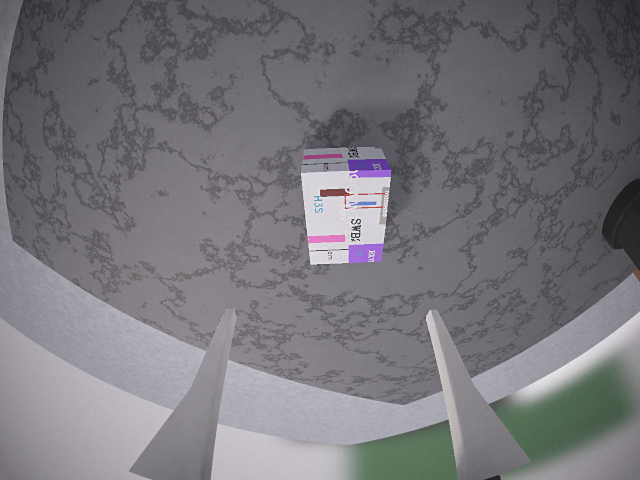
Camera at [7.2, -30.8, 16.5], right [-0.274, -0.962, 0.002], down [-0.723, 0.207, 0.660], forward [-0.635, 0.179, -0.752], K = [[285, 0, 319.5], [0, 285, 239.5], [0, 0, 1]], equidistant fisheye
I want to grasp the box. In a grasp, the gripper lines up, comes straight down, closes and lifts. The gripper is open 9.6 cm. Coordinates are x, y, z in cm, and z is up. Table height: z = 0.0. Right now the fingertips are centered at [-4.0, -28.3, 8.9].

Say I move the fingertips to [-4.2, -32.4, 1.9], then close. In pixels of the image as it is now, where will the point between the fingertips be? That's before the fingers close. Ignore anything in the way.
[392, 212]

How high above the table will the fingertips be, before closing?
1.9 cm

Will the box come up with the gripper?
No.
